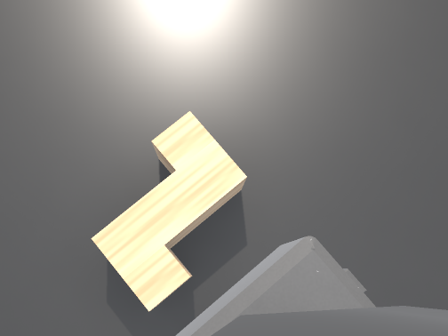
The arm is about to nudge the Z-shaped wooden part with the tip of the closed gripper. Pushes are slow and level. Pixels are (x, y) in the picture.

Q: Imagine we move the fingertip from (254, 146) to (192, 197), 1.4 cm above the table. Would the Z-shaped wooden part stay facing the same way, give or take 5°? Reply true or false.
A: true
